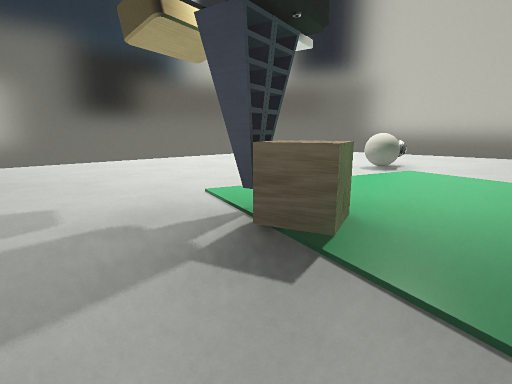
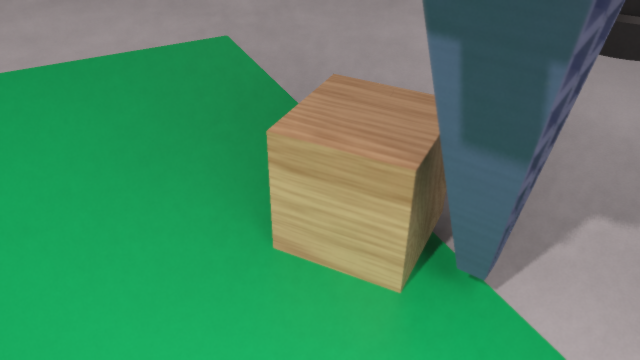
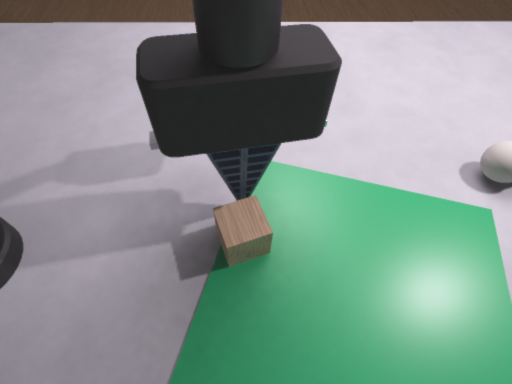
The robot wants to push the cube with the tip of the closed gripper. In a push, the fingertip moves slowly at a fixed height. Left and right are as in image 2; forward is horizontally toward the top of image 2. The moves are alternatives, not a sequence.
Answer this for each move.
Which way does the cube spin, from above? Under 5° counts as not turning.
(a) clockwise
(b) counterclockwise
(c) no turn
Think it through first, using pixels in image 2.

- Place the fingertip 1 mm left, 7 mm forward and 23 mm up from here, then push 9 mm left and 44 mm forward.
Center of mass: [364, 176]
Path: [481, 179] to [419, 99]
Looking along the push, its line passes 22 mm right of the center of mass.
Pushing on the right turns it counterclockwise.
Answer: b

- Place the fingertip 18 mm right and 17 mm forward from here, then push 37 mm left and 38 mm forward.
Center of mass: [364, 176]
Path: [523, 226] to [382, 155]
Looking along the push, its line passes 24 mm right of the center of mass.
Pushing on the right turns it counterclockwise.
Answer: b

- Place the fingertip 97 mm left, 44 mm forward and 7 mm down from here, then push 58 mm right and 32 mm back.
Center of mass: [364, 176]
Path: [154, 188] to [327, 253]
Looking along the push, its line passes 20 mm right of the center of mass.
Pushing on the right turns it counterclockwise.
Answer: b

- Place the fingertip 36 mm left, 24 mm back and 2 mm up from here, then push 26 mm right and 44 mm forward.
Center of mass: [364, 176]
Path: [341, 334] to [426, 214]
Looking along the push, its line passes 20 mm right of the center of mass.
Pushing on the right turns it counterclockwise.
Answer: b
